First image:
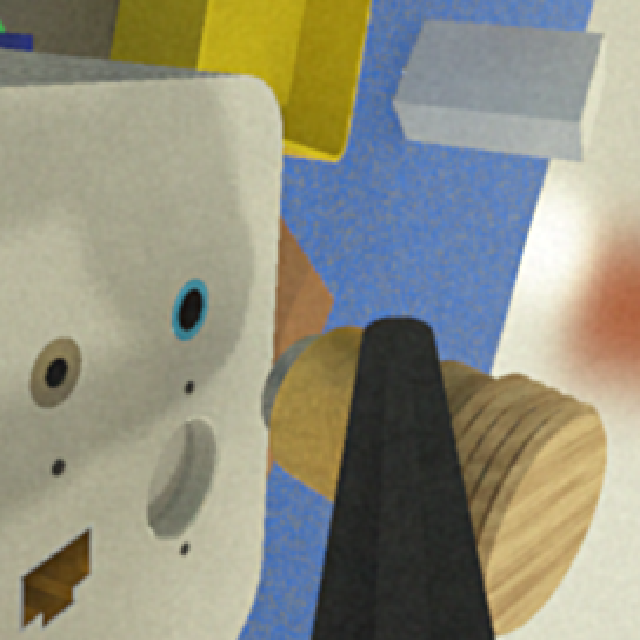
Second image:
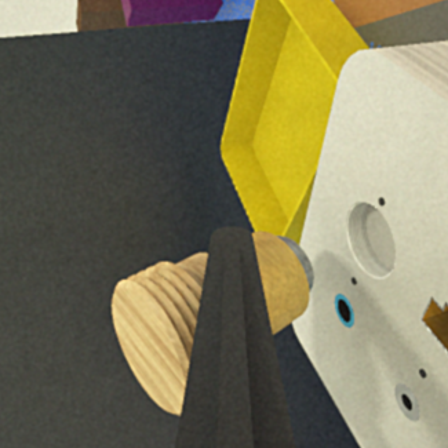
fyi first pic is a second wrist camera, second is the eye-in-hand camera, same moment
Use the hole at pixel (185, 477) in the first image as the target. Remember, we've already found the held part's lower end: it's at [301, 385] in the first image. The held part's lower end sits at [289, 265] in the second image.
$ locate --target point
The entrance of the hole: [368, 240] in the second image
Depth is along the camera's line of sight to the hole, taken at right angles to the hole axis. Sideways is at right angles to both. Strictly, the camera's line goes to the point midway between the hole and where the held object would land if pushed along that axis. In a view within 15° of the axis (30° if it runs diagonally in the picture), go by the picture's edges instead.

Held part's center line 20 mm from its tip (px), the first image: [397, 438]
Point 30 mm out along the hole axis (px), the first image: [359, 531]
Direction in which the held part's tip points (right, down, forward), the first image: [-0.75, -0.26, 0.60]
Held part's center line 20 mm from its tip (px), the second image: [234, 298]
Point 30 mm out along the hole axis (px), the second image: [258, 268]
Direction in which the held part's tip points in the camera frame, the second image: [0.76, -0.29, 0.59]
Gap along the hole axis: 14.2 mm
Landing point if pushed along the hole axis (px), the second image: [334, 253]
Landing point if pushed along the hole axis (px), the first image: [224, 366]
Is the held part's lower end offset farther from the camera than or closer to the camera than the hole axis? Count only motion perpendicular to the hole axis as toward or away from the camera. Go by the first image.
Farther
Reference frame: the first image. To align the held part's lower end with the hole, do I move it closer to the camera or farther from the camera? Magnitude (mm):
1.0 mm closer
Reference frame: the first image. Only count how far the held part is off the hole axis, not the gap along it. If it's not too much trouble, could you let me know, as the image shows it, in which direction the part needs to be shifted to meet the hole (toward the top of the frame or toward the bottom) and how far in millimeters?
Toward the bottom of the frame, 18.2 mm
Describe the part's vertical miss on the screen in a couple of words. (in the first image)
Too far up
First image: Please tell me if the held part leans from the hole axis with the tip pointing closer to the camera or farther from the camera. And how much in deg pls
14° farther
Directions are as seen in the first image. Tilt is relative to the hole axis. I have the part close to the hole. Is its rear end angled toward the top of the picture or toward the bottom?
Bottom
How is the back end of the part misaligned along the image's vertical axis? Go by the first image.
Tilted down
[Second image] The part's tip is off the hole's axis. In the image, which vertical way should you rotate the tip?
Down
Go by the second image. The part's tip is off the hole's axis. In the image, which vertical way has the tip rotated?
Up
